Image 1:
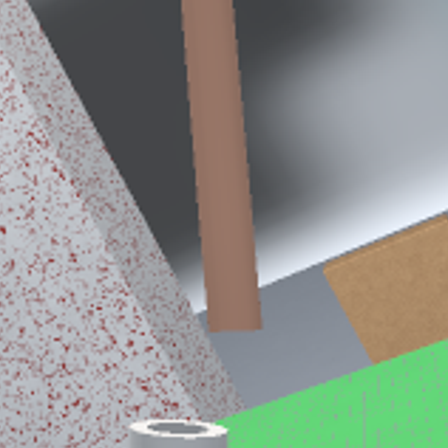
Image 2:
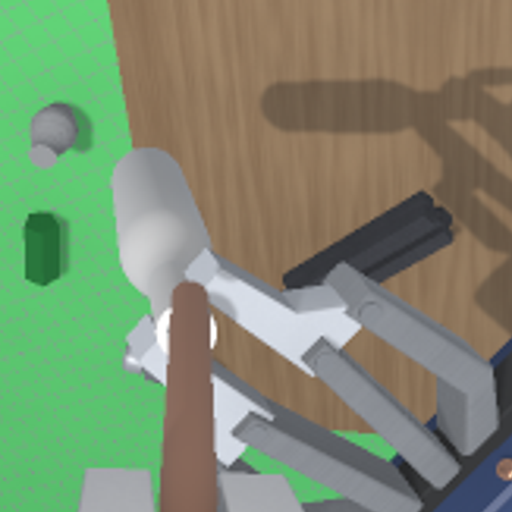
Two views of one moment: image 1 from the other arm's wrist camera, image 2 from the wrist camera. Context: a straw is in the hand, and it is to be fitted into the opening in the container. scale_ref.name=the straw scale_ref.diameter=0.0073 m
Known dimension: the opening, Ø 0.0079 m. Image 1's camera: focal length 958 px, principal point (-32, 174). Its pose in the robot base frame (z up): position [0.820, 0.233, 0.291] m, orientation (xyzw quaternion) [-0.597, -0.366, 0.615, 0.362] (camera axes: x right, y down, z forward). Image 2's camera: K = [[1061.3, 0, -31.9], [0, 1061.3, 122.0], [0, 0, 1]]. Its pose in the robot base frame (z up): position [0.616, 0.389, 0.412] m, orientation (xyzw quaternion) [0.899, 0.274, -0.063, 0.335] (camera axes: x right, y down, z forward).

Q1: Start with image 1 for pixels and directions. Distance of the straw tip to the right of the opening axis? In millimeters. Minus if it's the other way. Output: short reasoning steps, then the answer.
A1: Tip at (235, 330), opening at (177, 428)
Gap along the axis ≈ 12.2 mm
Pushed straight in, it lands at (236, 419)
Its miss has a component of 59.1 px to the right
Scale that way ≈ 7.68 px/mm
Offset = 59.1 / 7.68 = 7.7 mm
Final answer: +7.7
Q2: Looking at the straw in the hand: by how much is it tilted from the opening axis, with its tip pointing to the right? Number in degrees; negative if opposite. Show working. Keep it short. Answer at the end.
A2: Tip at (235, 330)
30 mm back along its center line: (217, 121)
If it were straight, that would be at (231, 118)
The difference has a component of 14.5 px to the left
At about 7.25 px/mm, that's 14.5 / 7.25 = 2.0 mm
Its rear end leans asin(2.0 / 30) = 4° that way, so its tip points to the right
Final answer: +4
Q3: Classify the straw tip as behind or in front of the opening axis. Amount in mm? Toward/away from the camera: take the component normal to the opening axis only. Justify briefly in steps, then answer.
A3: Image 1: tip at (235, 330), opening at (177, 428)
Image 2: tip at (190, 298), opening at (186, 332)
Let g be the gap along the axis, d the offset away from image 1's camera, and s the offset to the right in image 1
s ≈ 7.7 mm
In image 1 it looks 13.5 mm out along the axis: 0.98 g + 0.17 d - 0.01 s = 13.5
In image 2 it looks -6.3 mm out along the axis: 0.36 g - 0.81 d - 0.46 s = -6.3
Solving: g = 12.3 mm, d = 8.9 mm
Final answer: 8.9 mm behind
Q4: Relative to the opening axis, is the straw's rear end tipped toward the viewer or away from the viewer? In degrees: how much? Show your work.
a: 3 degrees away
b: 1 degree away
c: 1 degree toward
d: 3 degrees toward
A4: If it were straight, the straw would be seen about 86° from end-on
It's seen about 89° from end-on
Its rear end leans 89 - 86 = 3° away from the viewer, so its tip points toward the viewer
Final answer: a
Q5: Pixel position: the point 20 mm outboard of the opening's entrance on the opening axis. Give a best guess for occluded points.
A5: (176, 275)
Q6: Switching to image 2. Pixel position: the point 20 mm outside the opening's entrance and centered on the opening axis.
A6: (195, 369)
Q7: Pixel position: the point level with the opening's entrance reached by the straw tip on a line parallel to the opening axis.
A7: (184, 279)
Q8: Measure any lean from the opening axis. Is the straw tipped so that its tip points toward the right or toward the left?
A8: Its tip points toward the right.
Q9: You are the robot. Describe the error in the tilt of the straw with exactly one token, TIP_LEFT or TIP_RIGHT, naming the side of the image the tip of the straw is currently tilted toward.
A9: TIP_RIGHT
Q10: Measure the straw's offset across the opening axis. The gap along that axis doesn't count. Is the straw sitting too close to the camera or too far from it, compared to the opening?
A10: Too close
